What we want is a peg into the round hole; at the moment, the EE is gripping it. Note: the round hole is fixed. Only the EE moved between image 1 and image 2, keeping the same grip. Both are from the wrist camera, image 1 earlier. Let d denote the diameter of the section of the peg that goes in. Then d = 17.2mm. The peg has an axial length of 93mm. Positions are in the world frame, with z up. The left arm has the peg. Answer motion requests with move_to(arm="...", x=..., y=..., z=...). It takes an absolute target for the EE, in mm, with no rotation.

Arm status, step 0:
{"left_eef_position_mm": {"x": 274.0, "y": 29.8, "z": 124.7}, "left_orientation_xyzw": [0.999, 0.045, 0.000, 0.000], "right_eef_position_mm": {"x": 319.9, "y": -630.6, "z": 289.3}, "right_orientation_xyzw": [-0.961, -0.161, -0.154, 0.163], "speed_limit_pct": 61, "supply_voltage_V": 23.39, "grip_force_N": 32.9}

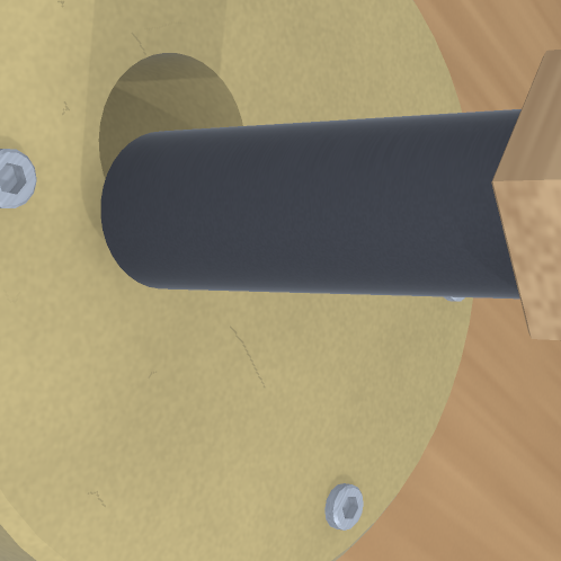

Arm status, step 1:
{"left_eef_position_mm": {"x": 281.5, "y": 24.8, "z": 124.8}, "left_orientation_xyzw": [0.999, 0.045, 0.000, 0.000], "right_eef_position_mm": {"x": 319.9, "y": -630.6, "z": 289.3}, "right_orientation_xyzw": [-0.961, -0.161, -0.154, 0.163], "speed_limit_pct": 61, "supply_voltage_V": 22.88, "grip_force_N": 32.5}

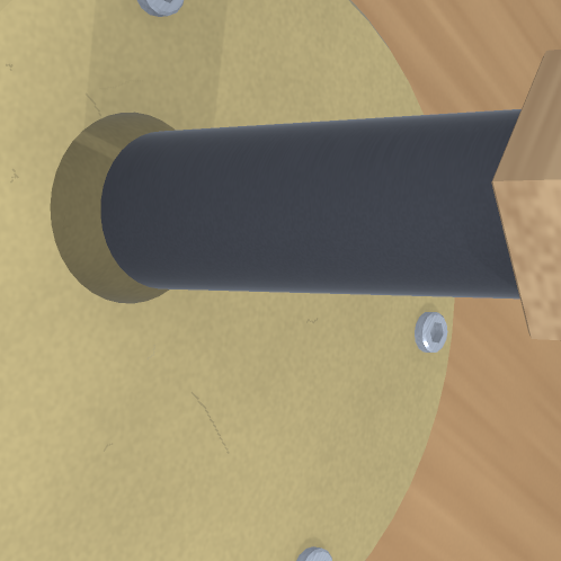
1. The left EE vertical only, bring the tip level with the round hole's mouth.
move_to(arm="left", x=281.5, y=24.8, z=123.4)

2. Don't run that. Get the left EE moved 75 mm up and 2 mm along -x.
move_to(arm="left", x=279.5, y=24.8, z=199.8)

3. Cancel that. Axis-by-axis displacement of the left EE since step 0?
{"x": 7.5, "y": -5.0, "z": 0.1}
